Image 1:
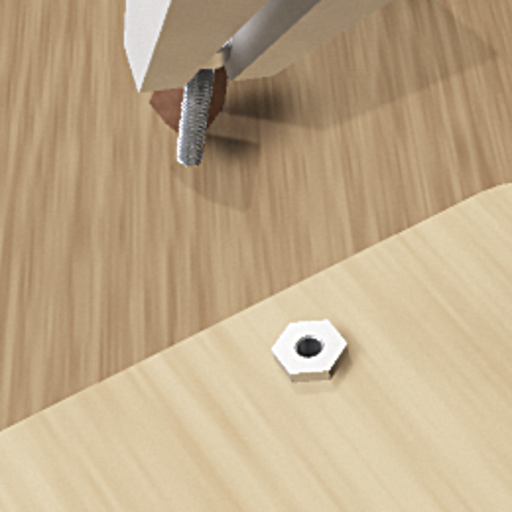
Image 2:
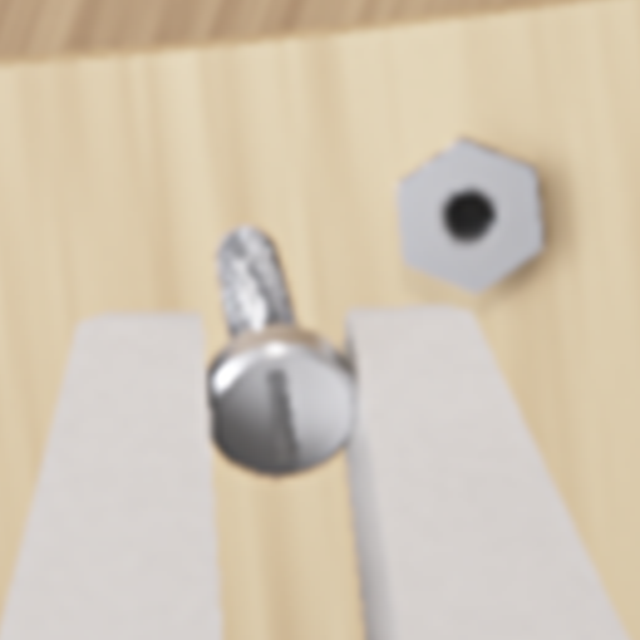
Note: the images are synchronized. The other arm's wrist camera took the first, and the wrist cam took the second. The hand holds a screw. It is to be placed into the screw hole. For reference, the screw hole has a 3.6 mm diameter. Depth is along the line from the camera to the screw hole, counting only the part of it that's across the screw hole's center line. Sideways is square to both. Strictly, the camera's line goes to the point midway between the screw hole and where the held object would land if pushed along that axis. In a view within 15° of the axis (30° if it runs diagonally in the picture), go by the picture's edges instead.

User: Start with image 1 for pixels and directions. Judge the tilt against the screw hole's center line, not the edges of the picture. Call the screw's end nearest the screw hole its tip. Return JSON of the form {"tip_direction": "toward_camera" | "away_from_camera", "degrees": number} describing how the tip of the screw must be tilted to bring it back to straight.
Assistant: {"tip_direction": "toward_camera", "degrees": 6}

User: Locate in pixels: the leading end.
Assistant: (189, 158)

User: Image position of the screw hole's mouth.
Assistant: (309, 346)

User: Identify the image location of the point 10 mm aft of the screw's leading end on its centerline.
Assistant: (197, 97)

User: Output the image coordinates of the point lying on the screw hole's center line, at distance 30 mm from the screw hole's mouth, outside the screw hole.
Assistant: (275, 196)

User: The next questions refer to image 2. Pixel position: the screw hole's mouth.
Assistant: (468, 217)

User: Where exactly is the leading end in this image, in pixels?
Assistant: (246, 254)

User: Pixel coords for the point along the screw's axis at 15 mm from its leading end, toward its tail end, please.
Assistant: (272, 370)

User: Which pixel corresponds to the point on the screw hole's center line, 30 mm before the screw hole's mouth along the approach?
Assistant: (430, 304)

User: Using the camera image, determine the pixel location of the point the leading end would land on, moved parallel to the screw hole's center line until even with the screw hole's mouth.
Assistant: (345, 162)

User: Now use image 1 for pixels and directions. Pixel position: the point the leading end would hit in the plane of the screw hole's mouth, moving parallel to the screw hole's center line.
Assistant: (245, 350)
